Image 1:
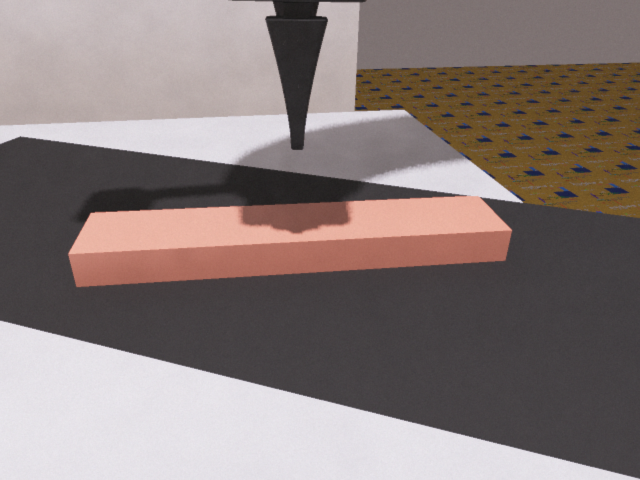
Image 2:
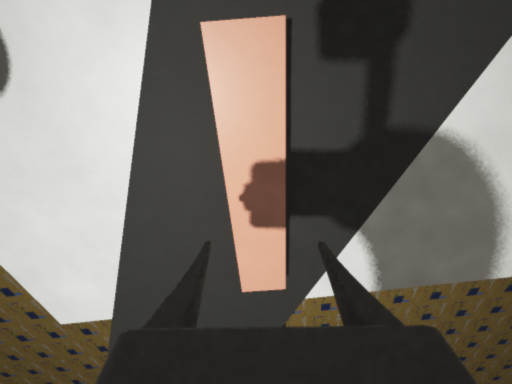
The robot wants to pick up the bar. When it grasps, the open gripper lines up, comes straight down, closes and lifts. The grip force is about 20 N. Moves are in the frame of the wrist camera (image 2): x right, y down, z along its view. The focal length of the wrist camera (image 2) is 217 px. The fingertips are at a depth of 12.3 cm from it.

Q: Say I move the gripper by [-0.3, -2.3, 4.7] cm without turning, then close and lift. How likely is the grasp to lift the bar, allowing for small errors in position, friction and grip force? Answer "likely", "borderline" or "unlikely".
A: borderline
